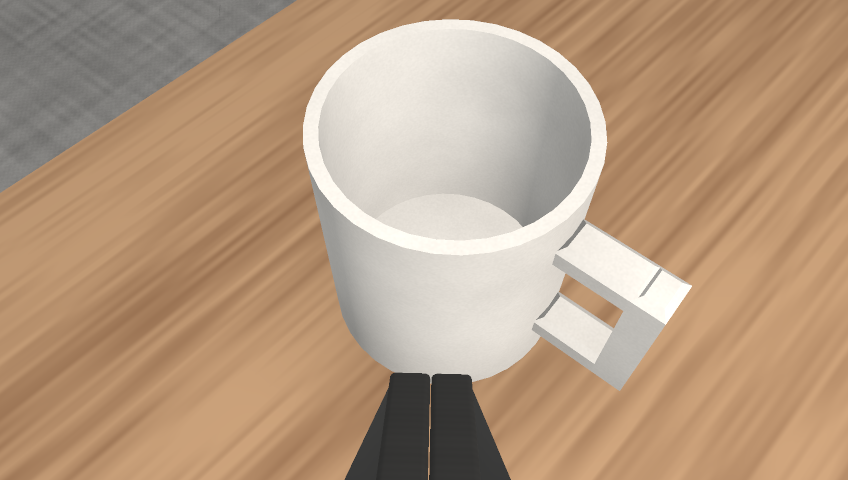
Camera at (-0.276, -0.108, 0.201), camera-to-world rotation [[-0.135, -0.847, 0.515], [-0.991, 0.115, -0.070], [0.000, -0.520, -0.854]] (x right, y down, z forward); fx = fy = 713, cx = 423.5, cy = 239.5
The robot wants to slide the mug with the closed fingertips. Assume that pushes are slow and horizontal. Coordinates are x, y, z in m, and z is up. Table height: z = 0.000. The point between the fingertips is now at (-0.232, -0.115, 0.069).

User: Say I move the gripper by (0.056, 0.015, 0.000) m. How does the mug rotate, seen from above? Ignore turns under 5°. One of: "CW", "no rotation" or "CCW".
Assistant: CW

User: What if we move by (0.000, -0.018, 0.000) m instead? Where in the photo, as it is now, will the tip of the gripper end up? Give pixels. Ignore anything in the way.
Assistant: (520, 388)

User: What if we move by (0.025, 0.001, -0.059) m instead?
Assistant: (411, 382)

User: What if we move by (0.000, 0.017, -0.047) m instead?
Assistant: (361, 471)

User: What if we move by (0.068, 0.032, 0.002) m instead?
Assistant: (255, 137)

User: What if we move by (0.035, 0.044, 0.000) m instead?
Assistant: (201, 269)

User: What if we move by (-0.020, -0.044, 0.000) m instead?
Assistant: (687, 472)

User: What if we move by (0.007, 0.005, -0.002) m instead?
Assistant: (398, 370)
